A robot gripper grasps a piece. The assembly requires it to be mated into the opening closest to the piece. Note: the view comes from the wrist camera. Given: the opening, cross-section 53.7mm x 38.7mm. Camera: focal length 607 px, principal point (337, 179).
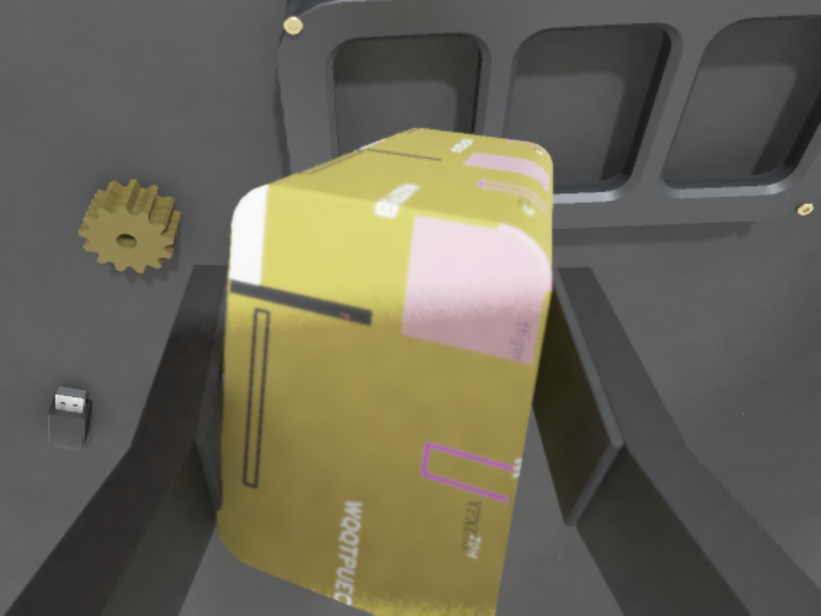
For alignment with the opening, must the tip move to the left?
yes
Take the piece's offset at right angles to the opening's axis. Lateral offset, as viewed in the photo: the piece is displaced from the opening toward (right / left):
Right
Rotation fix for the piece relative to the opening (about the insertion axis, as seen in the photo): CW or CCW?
CCW
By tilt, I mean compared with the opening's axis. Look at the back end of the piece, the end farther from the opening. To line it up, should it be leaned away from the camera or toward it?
Away
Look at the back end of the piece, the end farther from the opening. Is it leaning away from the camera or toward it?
Toward it
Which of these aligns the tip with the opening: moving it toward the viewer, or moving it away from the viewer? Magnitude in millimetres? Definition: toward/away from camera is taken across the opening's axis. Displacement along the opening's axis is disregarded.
toward, 8 mm
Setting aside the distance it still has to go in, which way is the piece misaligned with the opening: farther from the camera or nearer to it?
Farther
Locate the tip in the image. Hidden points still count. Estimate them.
(458, 242)
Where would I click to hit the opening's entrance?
(406, 131)
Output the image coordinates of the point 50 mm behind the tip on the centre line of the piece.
(412, 324)
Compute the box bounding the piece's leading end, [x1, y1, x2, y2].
[376, 127, 553, 357]
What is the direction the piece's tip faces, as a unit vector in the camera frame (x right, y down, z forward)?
[0.33, -0.16, 0.93]
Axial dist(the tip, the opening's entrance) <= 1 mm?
no
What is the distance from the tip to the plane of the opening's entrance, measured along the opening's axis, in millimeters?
37 mm
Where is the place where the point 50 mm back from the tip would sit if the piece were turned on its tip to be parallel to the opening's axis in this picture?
(503, 448)
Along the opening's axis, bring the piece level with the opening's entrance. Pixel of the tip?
(438, 149)
